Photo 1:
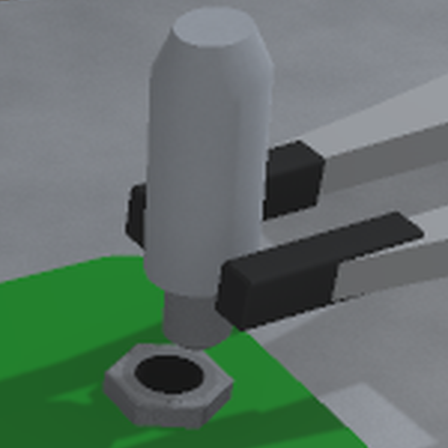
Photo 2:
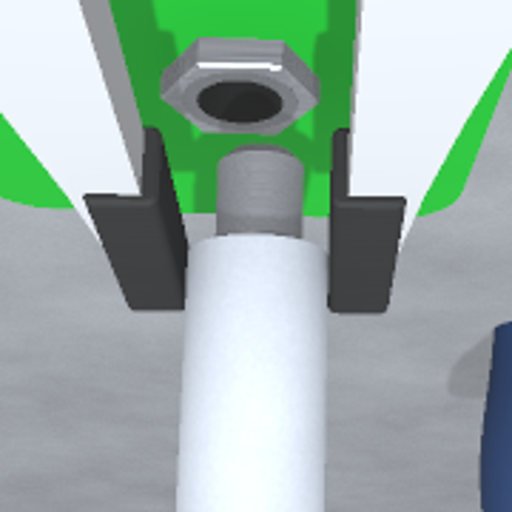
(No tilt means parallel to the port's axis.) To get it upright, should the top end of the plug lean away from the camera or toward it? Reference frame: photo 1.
away

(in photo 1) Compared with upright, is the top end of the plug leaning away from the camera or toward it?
toward

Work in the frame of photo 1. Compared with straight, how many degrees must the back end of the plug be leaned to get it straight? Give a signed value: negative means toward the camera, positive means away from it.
+3°

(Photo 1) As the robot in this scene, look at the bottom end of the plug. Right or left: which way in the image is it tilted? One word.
right

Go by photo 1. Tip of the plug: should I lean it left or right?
Left.

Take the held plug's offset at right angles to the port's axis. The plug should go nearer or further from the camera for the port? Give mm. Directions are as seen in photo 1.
Further, 1.3 mm.

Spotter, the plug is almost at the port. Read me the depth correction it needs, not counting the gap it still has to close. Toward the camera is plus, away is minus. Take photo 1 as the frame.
-1.3 mm

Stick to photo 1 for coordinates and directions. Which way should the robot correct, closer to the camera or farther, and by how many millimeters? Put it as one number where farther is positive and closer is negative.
+1.3 mm

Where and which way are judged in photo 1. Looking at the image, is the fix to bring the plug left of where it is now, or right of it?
The fix is to bring it left.

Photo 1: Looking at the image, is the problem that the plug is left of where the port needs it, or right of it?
It's right of it.
